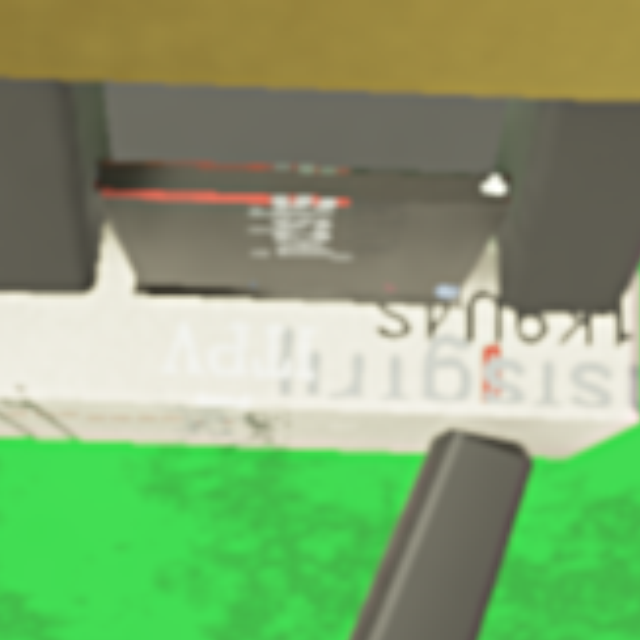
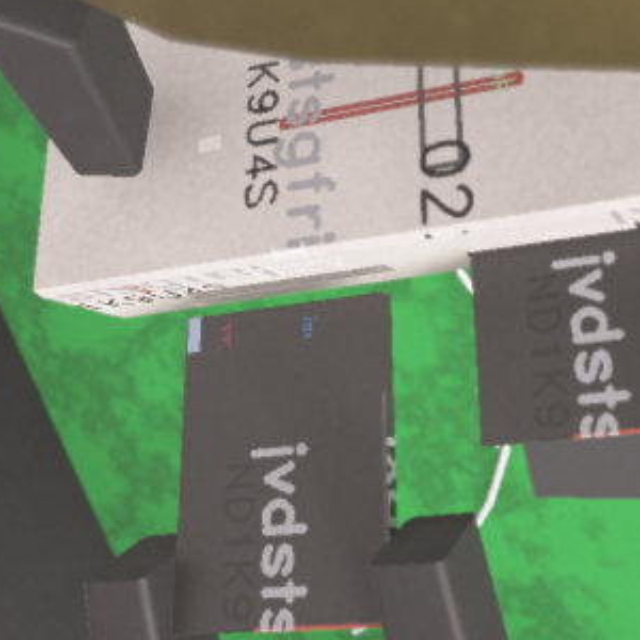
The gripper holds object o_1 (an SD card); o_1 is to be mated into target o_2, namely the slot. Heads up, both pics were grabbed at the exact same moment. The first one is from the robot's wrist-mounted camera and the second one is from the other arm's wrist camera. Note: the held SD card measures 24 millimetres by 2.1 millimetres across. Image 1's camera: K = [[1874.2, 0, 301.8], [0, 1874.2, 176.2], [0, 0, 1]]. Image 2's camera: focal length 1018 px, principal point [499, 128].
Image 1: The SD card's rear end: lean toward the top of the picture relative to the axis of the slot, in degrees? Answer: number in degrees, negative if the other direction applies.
0
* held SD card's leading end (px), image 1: [298, 276]
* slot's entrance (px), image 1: [298, 282]
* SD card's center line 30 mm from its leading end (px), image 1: [301, 191]
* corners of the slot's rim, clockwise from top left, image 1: [134, 255], [464, 268], [463, 309], [131, 296]
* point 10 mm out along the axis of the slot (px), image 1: [299, 259]
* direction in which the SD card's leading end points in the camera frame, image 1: [-0.01, 0.22, 0.98]
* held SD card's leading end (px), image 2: [287, 306]
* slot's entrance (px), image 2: [287, 282]
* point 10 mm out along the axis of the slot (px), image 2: [286, 374]
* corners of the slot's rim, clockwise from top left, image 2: [181, 294], [385, 264], [397, 270], [197, 299]
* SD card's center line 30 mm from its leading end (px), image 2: [283, 607]
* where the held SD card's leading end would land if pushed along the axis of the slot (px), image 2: [287, 282]
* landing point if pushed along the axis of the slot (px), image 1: [298, 282]
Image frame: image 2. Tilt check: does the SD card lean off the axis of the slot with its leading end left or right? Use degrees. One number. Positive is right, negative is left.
0
